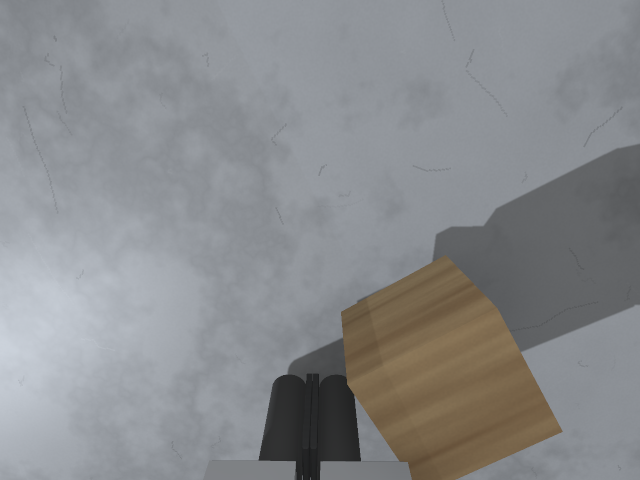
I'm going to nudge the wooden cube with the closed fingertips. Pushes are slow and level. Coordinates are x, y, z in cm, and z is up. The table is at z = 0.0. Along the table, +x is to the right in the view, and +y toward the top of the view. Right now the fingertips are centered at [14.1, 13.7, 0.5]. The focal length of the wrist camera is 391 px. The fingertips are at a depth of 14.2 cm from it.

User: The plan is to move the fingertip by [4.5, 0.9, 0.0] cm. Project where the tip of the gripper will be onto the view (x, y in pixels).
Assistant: [439, 370]

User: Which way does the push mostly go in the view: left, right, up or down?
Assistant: right

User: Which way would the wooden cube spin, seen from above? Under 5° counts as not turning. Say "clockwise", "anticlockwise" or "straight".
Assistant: anticlockwise
